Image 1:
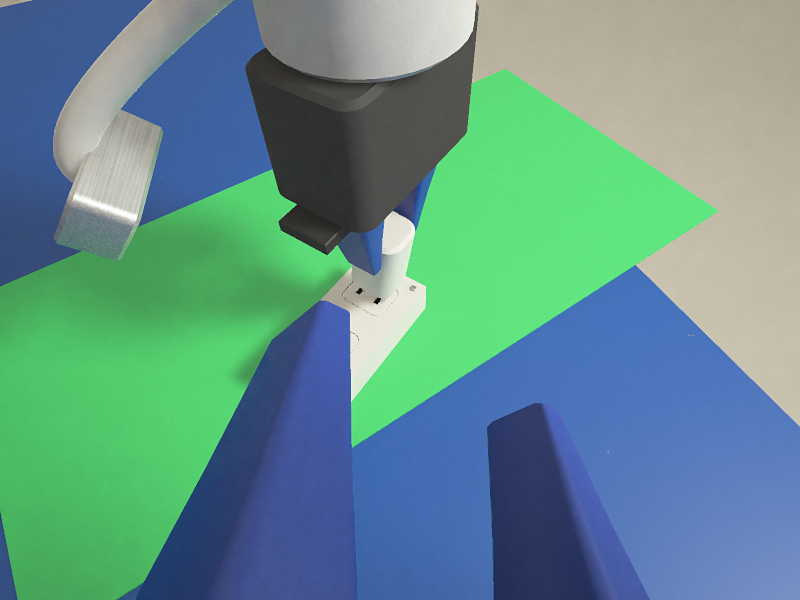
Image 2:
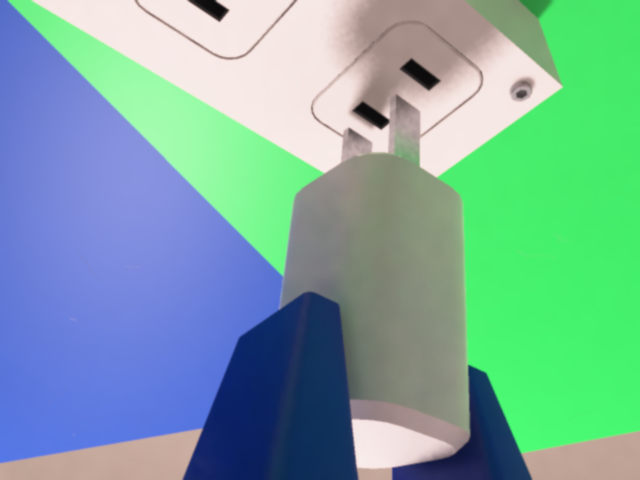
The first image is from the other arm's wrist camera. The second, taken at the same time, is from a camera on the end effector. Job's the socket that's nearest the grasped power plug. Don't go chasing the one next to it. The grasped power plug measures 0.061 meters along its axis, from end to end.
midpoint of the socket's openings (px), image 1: (370, 294)
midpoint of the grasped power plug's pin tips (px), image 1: (375, 294)
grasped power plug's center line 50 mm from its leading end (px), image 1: (383, 241)
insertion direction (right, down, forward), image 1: [0.03, 0.60, 0.80]
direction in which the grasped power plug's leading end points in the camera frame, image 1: [-0.10, 0.53, 0.84]
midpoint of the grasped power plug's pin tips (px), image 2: (381, 119)
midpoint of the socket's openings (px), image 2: (395, 96)
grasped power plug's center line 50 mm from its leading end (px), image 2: (368, 372)
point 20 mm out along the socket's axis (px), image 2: (404, 172)
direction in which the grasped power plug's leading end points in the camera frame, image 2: [0.09, -0.85, 0.52]
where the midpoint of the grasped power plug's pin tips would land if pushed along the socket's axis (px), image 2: (380, 108)
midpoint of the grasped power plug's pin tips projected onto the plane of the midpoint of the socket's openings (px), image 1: (375, 297)
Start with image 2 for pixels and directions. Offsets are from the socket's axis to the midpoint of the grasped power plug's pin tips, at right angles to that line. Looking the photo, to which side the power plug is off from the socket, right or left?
Left
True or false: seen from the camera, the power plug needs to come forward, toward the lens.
True
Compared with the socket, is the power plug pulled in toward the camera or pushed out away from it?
Pushed out
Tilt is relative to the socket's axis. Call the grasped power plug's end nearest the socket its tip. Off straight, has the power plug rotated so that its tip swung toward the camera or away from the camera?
Toward the camera
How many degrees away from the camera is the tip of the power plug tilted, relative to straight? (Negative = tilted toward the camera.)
-6°
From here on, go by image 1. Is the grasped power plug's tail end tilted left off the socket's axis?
no
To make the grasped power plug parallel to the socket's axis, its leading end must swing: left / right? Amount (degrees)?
right, 7°
